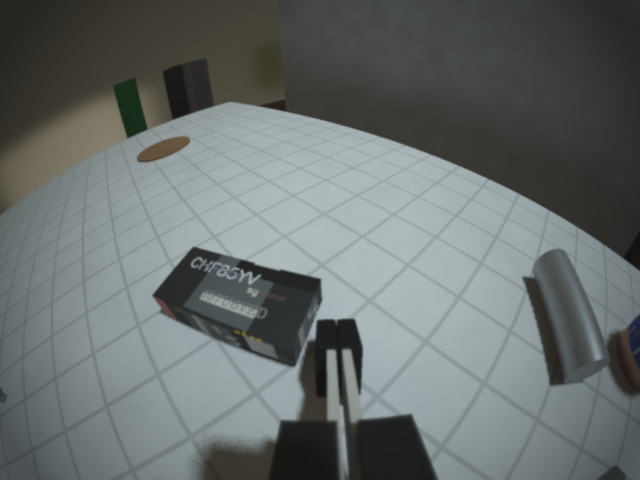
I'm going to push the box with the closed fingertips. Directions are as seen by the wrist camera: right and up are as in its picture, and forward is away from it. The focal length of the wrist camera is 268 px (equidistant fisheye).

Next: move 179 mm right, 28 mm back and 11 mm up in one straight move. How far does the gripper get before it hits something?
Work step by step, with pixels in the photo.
Path of the gripper's tip: (336, 342) to (607, 301)
Height above the table: 13 mm to 34 mm
After 130 mm, a finger hits the steel rod at (568, 333).
Answer: About 130 mm
